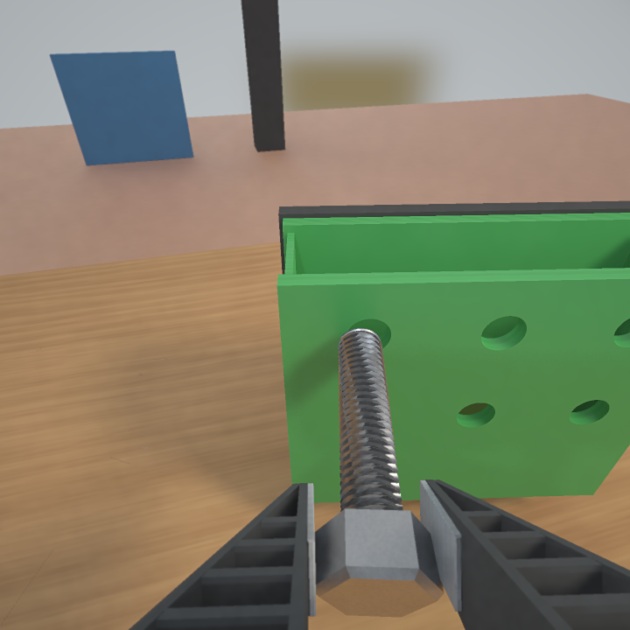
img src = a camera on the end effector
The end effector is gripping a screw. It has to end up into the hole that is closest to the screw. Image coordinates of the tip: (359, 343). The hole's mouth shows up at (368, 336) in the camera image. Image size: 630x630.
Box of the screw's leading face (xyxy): [340, 328, 379, 357]
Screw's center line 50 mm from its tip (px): (368, 467)
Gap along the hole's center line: 3.5 mm
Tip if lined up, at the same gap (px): (369, 342)
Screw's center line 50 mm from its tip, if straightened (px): (380, 465)
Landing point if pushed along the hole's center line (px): (358, 337)
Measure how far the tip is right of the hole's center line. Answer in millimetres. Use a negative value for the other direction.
-3.7
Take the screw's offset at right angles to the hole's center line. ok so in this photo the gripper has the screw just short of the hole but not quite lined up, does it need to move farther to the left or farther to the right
farther to the right
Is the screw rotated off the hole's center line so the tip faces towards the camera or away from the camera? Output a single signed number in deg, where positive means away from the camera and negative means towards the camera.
-0.6
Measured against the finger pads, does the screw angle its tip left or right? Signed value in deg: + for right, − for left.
3.5
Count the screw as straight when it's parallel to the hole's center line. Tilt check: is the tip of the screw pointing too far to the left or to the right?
right
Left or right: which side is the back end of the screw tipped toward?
Left
